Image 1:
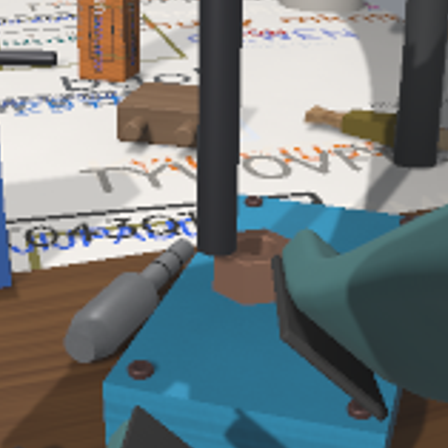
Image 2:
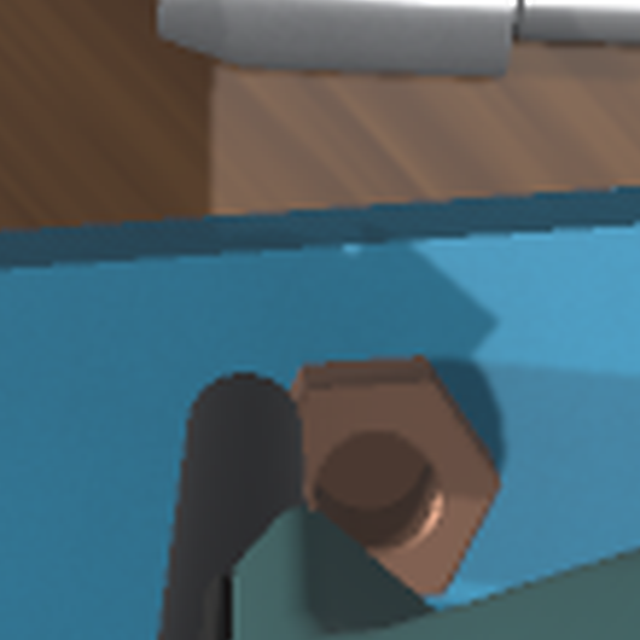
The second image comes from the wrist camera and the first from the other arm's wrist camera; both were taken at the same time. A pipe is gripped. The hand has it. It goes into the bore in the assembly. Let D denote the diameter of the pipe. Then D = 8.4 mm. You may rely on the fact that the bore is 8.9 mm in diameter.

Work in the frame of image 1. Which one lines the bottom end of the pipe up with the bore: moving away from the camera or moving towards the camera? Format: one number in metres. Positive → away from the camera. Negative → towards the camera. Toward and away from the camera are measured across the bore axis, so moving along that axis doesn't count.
0.0074
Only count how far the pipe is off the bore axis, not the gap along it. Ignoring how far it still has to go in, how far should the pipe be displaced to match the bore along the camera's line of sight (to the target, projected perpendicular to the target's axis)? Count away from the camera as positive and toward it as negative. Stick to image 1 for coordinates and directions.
+7.4 mm
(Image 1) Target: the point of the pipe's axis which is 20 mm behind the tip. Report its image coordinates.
[218, 158]
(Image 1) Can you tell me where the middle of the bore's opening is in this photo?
[255, 244]
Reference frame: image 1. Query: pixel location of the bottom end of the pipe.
[216, 247]
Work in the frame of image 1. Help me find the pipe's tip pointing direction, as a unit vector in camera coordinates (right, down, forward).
[-0.01, 0.91, 0.42]
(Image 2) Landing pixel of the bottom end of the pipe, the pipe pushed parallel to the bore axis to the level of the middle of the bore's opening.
[244, 421]
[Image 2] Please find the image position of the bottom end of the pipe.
[244, 429]
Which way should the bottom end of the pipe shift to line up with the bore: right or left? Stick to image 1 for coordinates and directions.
Right
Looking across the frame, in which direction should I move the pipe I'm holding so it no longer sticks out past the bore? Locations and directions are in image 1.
To the right.
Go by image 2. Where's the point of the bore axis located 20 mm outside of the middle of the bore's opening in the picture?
[388, 568]
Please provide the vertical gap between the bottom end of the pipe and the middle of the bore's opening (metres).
0.0026
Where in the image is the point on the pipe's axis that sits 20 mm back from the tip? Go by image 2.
[241, 496]
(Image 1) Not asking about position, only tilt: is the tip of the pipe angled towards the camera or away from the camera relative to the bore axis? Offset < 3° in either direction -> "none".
none
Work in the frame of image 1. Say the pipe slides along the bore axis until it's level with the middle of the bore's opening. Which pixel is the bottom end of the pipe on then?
[216, 258]
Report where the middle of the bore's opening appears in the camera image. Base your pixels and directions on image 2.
[375, 494]
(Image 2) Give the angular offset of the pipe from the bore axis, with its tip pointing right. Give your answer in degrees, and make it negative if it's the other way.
0
